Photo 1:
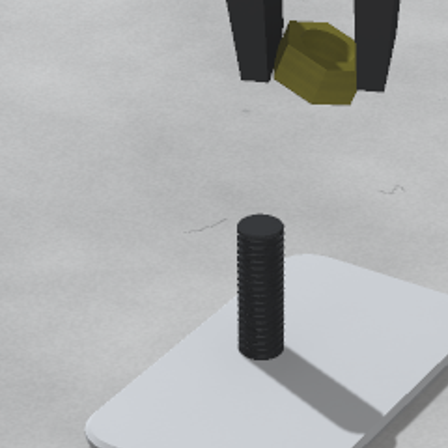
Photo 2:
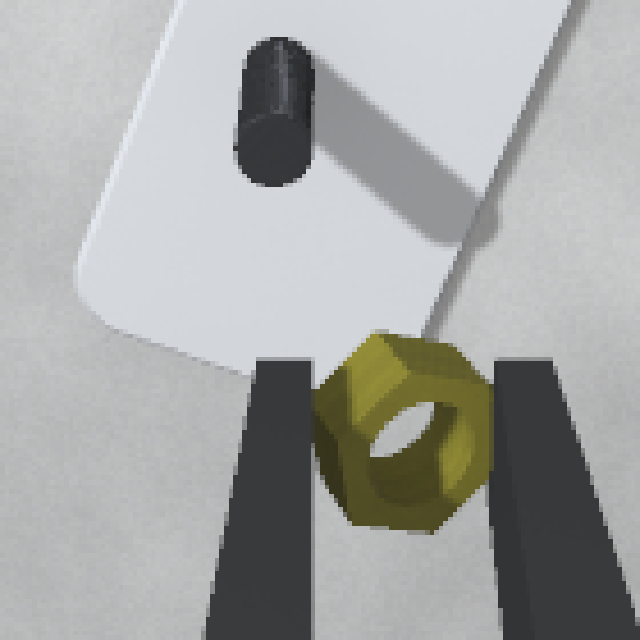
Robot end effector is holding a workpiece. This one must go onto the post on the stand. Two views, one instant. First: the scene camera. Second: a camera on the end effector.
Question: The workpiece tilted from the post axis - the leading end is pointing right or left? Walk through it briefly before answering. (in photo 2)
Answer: Leading end at (385,408)
10 mm back along its center line: (439,478)
If it were straight, that would be at (391,481)
The difference has a component of 49.1 px right
At about 13.5 px/mm, that's 49.1 / 13.5 = 3.6 mm
Its rear end leans asin(3.6 / 10) = 21° that way, so its leading end points left
Answer: left
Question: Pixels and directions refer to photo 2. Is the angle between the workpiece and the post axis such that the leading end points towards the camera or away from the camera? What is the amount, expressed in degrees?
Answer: towards, 1 degree
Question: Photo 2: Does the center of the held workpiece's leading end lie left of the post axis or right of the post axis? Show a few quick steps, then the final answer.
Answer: Leading end at (385,408), post at (273,151)
Gap along the axis ≈ 31.3 mm
Pushed straight on, it lands at (373,234)
Its miss has a component of 99.3 px right
Scale that way ≈ 10.24 px/mm
Offset = 99.3 / 10.24 = 9.7 mm
Answer: right
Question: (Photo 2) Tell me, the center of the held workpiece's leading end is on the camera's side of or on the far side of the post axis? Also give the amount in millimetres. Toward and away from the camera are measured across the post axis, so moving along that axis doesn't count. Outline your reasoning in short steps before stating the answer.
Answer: Photo 2: leading end at (385,408), post at (273,151)
Photo 1: leading end at (311,81), post at (260,224)
Let g be the gap along the axis, d the offset away from photo 2's camera, and s the offset to the right in photo 2
s ≈ 9.7 mm
In photo 2 it looks 19.6 mm out along the axis: 0.39 g + 0.92 d - 0.07 s = 19.6
In photo 1 it looks 22.3 mm out along the axis: 0.87 g - 0.48 d - 0.08 s = 22.3
Solving: g = 31.4 mm, d = 8.8 mm
Answer: far side, 8.8 mm
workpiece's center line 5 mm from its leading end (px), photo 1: (323,55)
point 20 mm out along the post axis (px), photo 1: (260,115)
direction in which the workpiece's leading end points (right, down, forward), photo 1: [-0.33, 0.85, 0.42]
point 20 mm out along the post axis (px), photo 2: (267,244)
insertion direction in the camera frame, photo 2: [0.00, -0.25, 0.97]
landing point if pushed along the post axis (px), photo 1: (310,257)
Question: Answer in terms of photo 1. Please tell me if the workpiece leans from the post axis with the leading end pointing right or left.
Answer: left
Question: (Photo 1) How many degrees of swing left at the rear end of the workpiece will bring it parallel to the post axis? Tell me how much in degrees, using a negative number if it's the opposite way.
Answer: 21
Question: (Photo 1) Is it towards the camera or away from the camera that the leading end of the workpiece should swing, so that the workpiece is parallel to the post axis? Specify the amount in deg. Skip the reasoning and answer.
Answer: towards, 5 degrees
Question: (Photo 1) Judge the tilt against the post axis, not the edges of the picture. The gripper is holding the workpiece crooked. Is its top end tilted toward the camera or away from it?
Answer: toward
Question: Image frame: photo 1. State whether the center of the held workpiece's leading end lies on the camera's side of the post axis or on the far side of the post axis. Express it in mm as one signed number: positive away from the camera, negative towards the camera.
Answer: -10.2
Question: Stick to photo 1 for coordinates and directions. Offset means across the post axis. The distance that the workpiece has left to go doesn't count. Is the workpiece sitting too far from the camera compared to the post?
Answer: No
